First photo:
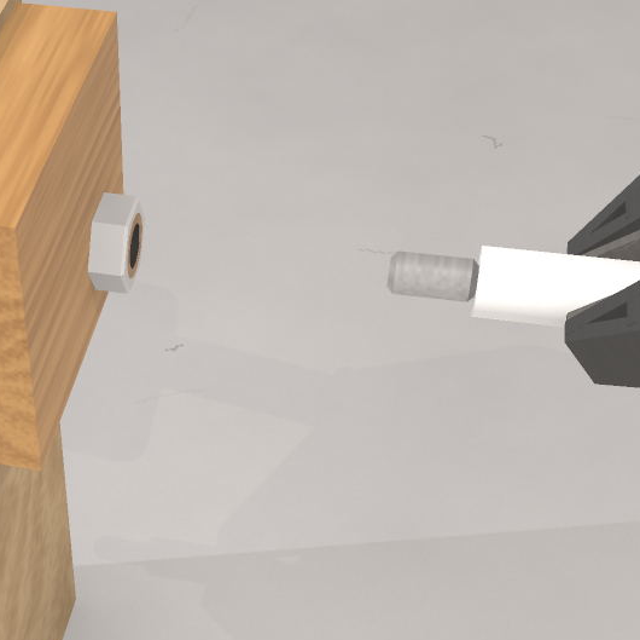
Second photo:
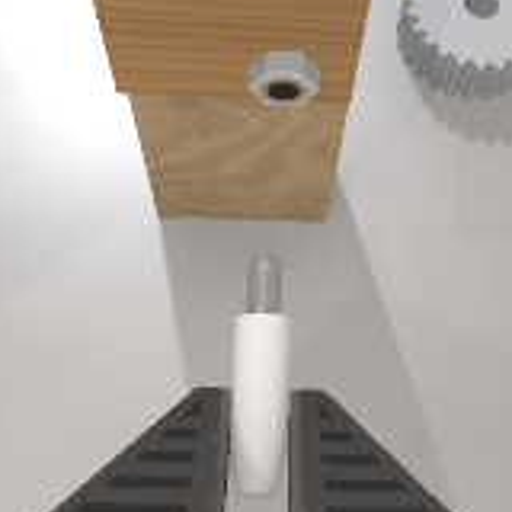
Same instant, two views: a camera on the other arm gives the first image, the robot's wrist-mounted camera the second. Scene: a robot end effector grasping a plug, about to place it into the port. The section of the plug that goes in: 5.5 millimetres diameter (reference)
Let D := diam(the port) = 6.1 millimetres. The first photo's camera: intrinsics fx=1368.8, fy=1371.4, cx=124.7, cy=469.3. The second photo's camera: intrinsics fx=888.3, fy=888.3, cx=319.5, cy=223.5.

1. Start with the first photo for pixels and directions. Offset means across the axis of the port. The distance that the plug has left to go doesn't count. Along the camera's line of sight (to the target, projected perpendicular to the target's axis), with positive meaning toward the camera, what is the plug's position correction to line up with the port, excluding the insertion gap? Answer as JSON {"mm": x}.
{"mm": -3.4}

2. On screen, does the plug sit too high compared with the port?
Yes

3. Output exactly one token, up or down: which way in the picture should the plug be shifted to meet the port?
down

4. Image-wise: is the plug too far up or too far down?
Too far up
